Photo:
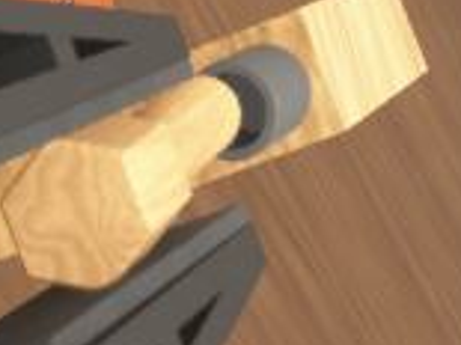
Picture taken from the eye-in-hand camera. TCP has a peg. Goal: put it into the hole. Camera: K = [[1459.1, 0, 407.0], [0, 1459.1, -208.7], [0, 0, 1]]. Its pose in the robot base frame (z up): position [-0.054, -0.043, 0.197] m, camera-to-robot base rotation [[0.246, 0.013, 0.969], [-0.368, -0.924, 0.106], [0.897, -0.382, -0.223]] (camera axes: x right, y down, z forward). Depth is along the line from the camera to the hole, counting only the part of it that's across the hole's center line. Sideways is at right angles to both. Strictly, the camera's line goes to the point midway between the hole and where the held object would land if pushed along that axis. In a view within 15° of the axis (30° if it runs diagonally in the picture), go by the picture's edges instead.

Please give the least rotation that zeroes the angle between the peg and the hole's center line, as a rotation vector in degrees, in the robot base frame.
[0, -7, -3]
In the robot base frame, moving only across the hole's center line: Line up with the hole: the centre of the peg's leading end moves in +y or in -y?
-y
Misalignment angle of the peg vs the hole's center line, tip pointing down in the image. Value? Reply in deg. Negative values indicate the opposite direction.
-4
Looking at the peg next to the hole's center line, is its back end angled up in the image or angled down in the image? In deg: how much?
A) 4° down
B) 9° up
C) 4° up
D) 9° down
A
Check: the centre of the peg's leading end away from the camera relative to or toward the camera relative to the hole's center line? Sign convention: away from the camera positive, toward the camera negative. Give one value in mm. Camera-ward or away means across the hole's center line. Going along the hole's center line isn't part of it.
0.4
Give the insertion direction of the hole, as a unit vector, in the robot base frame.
[1.00, 0.00, 0.00]
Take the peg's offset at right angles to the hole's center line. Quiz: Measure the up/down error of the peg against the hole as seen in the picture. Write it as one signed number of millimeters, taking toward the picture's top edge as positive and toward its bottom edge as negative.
+1.2 mm
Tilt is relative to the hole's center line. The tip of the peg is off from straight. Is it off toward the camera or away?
away
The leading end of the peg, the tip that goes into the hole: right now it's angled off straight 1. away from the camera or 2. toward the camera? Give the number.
1
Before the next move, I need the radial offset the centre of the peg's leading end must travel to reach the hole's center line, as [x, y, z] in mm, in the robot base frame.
[0.0, -1.2, 0.5]
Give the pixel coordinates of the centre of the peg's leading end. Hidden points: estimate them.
(204, 113)
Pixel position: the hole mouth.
(230, 111)
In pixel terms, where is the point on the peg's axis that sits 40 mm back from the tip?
(85, 207)
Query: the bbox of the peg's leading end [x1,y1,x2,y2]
[173, 81, 234, 144]
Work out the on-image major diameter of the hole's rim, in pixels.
78 px
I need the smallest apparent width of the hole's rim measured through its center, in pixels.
72 px
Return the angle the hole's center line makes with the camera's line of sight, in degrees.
24°
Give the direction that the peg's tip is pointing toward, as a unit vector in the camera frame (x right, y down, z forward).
[0.12, 0.01, 0.99]
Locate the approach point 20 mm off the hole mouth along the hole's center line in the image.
(161, 148)
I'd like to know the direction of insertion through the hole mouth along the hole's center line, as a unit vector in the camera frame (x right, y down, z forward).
[0.25, 0.01, 0.97]
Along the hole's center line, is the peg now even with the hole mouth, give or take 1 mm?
No
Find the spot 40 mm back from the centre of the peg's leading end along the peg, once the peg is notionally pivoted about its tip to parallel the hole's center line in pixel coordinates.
(32, 203)
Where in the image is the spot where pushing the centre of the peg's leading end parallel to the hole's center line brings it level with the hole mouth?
(222, 103)
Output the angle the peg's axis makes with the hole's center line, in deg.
7°
